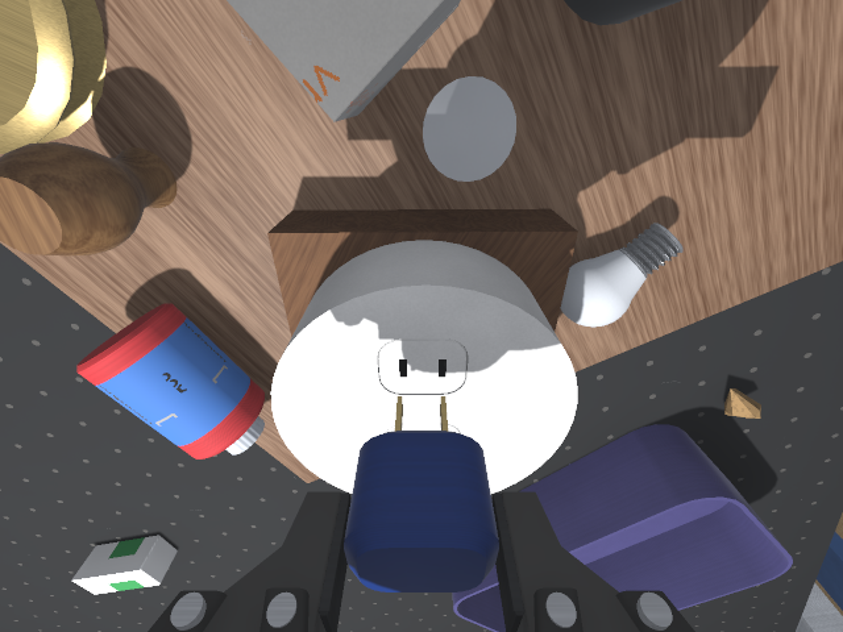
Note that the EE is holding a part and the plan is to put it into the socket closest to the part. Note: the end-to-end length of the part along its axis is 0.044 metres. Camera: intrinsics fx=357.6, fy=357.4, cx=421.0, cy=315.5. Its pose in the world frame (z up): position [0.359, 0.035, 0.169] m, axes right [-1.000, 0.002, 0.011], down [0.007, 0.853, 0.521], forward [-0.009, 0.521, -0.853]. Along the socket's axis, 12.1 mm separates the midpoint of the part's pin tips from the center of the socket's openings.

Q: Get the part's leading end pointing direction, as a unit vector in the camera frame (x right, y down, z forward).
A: [0.00, -0.54, 0.84]
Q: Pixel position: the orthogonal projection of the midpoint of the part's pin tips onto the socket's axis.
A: [423, 395]
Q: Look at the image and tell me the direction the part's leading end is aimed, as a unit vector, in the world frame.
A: [-0.01, -0.02, -1.00]
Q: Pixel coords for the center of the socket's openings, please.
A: [422, 368]
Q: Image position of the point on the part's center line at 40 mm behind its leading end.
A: [421, 547]
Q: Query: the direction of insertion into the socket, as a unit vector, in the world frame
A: [0.00, 0.00, -1.00]
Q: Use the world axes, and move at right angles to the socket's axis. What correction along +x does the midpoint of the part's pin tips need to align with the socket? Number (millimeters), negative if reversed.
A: -0.6
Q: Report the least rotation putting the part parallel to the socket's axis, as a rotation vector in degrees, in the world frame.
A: [1, -1, 0]
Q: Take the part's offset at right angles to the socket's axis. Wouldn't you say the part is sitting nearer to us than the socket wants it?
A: No
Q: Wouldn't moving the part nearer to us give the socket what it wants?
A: Yes
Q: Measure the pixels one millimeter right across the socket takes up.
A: 3.1
